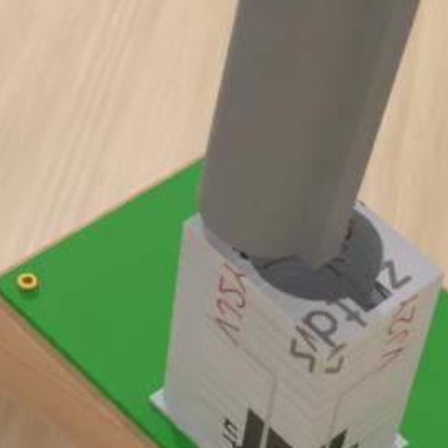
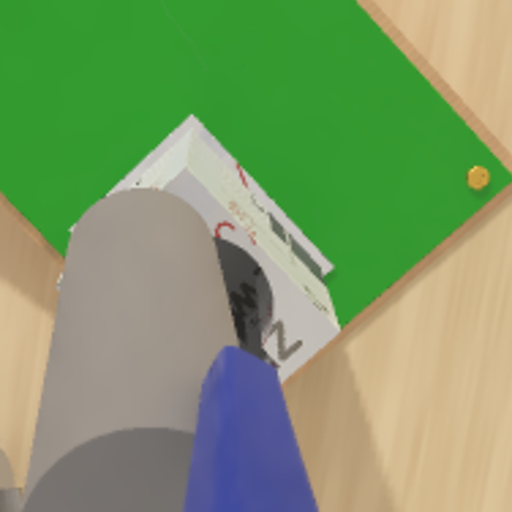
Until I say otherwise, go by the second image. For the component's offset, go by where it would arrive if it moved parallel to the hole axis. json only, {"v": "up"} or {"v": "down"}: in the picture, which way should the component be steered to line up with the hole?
{"v": "down"}

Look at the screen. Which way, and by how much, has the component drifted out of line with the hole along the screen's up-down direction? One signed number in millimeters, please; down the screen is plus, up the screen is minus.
-8.5 mm

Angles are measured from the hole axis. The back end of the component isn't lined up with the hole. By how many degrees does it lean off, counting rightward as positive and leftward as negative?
+3.2°

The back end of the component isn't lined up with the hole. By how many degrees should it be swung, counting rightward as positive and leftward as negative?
-3.2°

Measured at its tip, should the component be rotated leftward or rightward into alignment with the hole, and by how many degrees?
Rightward, 3.2°

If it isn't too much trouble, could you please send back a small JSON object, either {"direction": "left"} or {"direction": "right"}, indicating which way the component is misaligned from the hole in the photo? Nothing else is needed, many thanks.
{"direction": "left"}

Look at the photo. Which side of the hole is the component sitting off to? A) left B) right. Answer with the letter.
A

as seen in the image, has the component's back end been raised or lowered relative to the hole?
it's been lowered.
